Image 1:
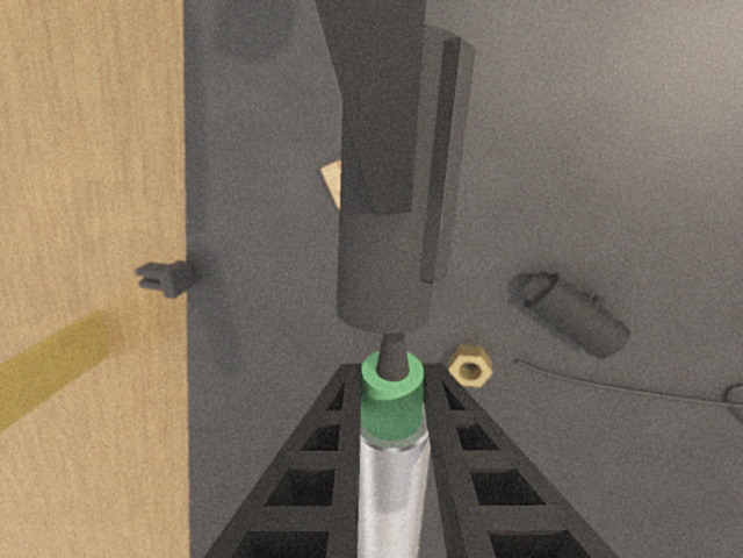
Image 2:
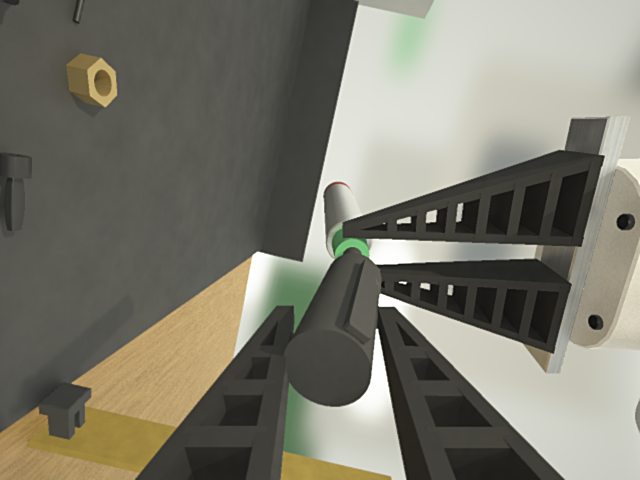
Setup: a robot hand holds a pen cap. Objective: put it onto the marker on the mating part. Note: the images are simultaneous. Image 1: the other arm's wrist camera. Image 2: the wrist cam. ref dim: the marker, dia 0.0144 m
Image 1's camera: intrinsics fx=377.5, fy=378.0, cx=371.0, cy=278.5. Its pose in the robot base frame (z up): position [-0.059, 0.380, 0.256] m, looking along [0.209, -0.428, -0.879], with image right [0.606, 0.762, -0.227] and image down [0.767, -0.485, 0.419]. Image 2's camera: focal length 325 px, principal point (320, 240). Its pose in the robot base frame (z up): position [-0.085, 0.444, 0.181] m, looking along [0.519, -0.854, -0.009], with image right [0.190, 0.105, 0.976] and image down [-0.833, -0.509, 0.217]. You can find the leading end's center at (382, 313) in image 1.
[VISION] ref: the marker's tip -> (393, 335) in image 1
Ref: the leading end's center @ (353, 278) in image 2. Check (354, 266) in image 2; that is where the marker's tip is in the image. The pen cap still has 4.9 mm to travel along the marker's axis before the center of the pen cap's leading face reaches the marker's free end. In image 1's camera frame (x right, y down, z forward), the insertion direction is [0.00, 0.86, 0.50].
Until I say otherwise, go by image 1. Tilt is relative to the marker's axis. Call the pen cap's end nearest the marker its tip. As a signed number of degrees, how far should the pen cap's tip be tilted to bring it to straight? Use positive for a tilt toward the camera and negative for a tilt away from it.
-13°
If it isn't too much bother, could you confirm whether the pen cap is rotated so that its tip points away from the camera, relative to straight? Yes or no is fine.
No
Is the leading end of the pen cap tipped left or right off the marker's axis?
Left
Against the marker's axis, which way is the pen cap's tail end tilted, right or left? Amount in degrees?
Right, 3°
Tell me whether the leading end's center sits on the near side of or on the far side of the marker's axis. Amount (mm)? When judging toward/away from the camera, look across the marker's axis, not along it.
Far side, 0.6 mm
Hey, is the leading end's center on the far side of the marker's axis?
Yes
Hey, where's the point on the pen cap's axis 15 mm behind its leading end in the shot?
(387, 238)
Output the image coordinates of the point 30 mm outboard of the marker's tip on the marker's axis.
(398, 188)
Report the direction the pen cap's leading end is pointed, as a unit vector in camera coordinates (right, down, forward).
[-0.06, 0.95, 0.31]
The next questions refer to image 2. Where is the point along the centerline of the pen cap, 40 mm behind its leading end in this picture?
(332, 349)
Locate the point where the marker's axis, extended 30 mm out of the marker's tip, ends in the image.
(366, 314)
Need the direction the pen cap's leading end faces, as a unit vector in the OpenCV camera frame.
[0.22, -0.28, 0.94]
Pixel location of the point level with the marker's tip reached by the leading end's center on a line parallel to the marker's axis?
(352, 272)
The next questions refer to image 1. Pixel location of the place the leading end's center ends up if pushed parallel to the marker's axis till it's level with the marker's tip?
(382, 333)
